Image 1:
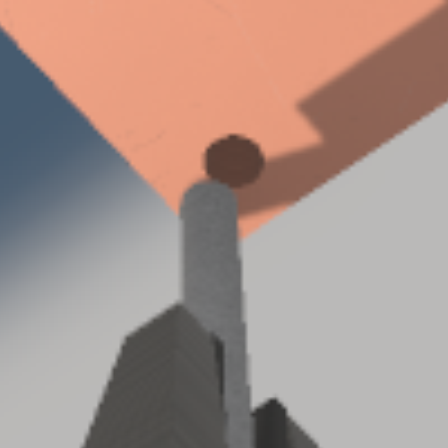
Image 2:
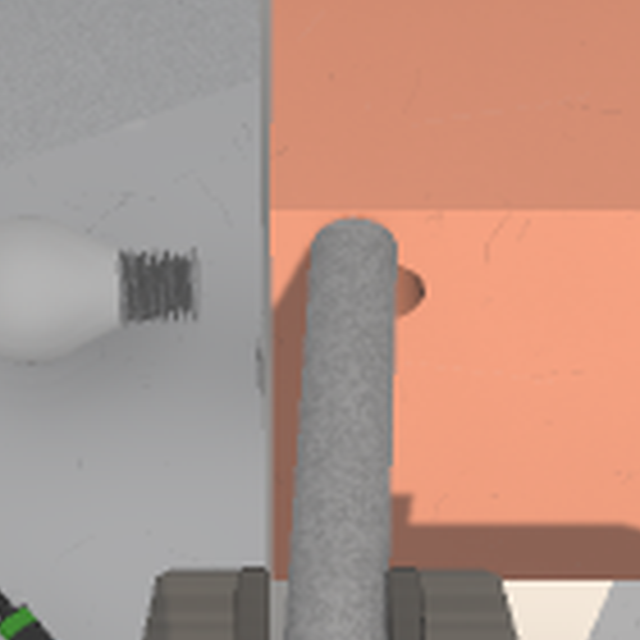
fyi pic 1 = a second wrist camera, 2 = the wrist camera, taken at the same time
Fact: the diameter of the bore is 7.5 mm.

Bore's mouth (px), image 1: (233, 161)
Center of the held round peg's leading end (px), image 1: (208, 204)
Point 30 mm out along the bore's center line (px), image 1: (236, 311)
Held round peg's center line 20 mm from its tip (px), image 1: (212, 310)
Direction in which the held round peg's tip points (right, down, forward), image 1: [-0.03, -0.45, 0.89]
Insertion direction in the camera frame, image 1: [0.00, -0.40, 0.92]
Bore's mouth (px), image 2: (381, 293)
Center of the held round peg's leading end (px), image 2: (354, 248)
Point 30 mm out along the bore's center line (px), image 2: (397, 606)
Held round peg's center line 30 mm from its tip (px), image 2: (339, 567)
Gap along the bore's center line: 0.4 mm
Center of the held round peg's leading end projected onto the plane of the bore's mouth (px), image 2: (354, 245)
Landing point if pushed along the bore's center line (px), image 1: (208, 202)
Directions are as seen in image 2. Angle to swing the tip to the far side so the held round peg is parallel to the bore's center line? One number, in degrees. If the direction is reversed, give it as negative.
-1.2
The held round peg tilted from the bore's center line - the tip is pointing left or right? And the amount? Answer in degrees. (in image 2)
Right, 3.7°
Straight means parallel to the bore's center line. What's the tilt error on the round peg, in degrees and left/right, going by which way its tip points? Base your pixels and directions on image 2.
3.7° right
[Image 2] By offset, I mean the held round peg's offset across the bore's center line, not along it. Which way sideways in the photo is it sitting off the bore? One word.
left
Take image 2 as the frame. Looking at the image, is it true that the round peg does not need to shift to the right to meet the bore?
No
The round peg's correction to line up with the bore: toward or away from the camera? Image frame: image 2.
Away
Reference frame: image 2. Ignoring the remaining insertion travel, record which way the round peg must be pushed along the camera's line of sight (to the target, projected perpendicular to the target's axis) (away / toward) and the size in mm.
Away, 6.2 mm
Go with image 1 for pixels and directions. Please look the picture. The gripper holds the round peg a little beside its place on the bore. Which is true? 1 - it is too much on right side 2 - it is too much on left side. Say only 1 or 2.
2
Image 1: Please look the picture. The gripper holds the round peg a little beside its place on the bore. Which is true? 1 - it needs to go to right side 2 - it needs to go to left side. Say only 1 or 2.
1
